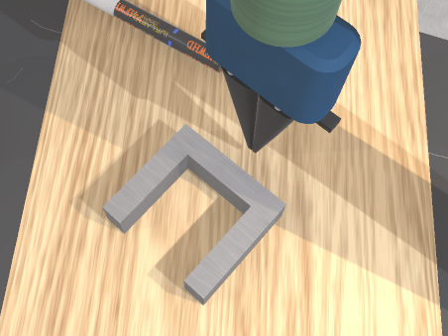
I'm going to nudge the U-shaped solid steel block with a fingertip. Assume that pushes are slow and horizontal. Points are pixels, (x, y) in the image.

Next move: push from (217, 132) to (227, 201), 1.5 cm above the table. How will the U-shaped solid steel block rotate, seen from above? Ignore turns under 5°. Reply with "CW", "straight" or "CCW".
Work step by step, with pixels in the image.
In the image, it goes mostly down.
The center of mass is at (202, 202).
The push's line passes right of the center of mass.
Pushing down, right of the center of mass, turns it clockwise.
Answer: CW
